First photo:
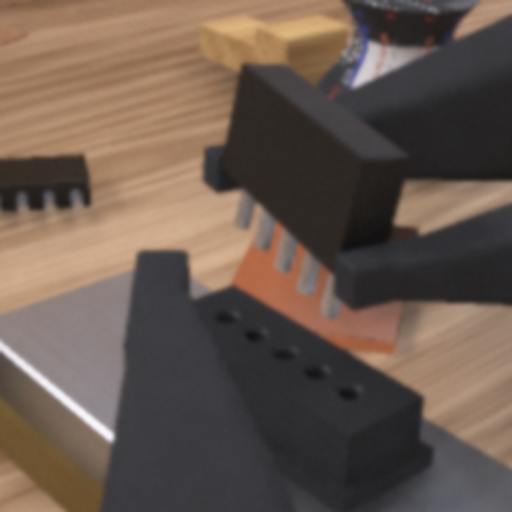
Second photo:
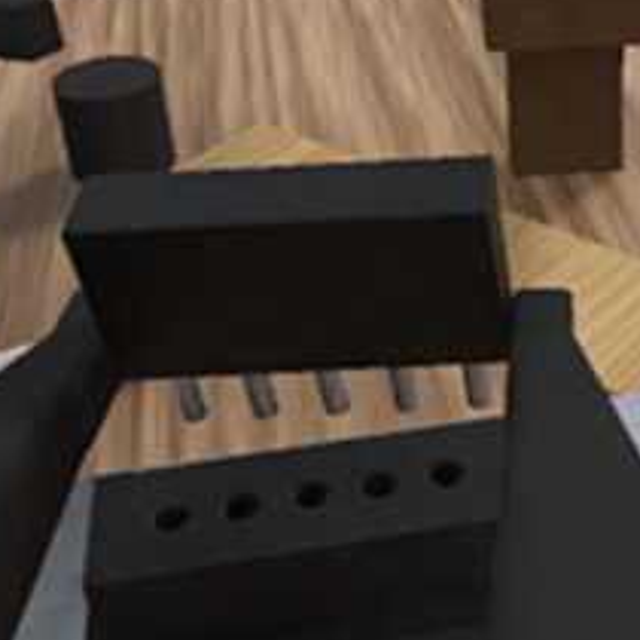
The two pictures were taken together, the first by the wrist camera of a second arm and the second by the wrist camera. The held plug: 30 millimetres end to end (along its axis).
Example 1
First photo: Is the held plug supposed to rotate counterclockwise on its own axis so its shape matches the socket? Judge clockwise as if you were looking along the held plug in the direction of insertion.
Yes
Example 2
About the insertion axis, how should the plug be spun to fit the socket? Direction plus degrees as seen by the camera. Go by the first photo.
CCW 13°
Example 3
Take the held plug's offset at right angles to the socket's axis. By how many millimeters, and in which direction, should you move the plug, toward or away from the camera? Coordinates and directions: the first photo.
4.9 mm toward the camera
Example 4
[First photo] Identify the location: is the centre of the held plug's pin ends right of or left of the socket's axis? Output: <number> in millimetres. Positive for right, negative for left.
-1.2
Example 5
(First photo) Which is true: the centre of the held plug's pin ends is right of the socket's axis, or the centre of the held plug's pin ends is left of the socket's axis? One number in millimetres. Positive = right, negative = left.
-1.2
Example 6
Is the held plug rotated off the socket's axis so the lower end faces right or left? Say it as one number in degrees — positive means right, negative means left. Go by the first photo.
-9
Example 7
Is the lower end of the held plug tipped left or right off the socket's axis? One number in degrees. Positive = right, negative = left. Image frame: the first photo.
-9
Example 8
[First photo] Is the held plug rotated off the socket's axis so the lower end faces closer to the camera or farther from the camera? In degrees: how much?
Closer, 1 degree
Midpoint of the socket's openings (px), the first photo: (285, 352)
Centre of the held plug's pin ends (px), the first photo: (283, 268)
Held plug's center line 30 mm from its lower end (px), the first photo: (320, 108)
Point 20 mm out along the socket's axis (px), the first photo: (291, 251)
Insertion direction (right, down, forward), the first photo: [-0.03, 0.91, 0.41]
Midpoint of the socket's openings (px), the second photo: (310, 494)
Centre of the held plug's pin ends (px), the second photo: (337, 406)
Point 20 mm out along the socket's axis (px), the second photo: (290, 356)
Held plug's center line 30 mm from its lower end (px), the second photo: (280, 195)
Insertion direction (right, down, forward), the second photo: [0.00, 0.85, 0.52]
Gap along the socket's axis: 14.3 mm
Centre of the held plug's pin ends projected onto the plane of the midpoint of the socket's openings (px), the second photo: (349, 502)
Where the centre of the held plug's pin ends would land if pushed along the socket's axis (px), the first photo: (279, 338)
